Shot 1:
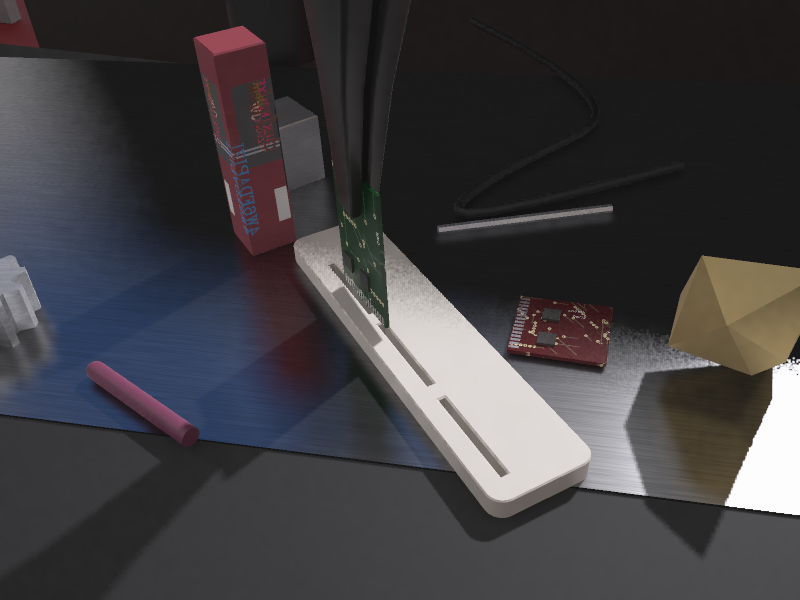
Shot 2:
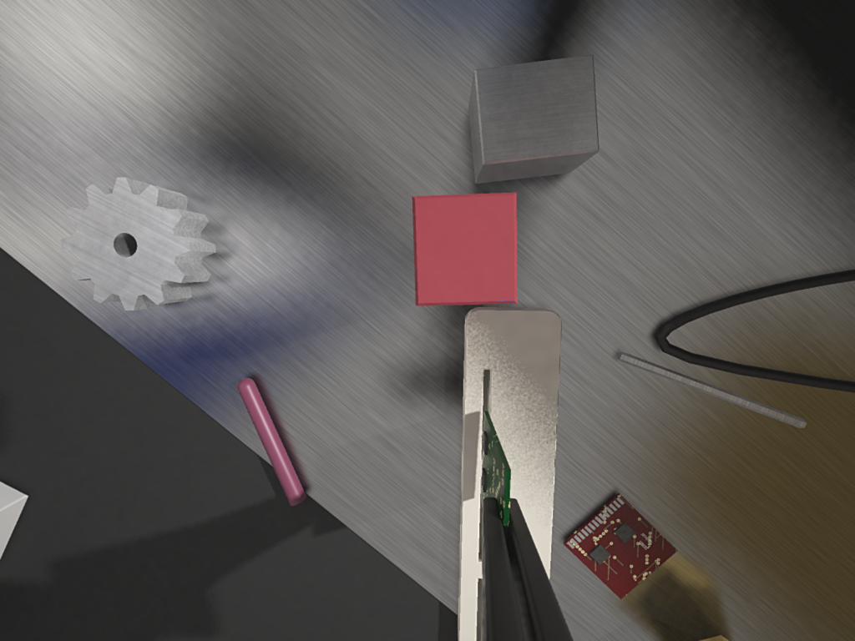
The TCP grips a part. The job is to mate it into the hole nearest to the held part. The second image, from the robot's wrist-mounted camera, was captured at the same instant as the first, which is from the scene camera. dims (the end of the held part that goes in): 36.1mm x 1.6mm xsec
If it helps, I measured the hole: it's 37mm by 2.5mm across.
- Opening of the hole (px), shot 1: [350, 286]
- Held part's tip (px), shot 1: [366, 302]
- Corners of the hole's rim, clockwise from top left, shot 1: [328, 263], [334, 261], [374, 311], [368, 313]
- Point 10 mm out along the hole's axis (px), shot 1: [348, 265]
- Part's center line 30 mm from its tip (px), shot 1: [360, 234]
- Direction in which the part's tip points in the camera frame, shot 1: [0.05, 0.80, 0.60]
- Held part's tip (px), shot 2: [484, 455]
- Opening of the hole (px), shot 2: [485, 415]
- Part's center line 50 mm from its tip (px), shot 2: [503, 525]
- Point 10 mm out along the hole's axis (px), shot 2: [488, 424]
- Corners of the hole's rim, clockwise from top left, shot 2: [483, 369], [490, 370], [487, 460], [481, 460]
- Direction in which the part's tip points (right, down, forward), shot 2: [0.02, -0.09, 1.00]
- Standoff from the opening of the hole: 3 mm
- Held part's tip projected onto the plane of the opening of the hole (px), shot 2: [483, 452]
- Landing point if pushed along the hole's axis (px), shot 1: [366, 308]
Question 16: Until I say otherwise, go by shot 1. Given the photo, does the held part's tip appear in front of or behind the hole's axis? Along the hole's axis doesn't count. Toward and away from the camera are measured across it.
In front
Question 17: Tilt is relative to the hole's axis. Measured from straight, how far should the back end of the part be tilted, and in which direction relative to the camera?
2°, toward the camera
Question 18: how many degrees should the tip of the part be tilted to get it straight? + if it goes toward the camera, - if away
-2°
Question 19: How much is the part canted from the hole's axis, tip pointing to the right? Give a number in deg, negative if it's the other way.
0
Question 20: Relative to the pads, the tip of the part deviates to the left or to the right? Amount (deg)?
Left, 1°
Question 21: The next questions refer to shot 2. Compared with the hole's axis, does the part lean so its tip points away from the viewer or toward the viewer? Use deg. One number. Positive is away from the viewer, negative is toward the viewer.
1
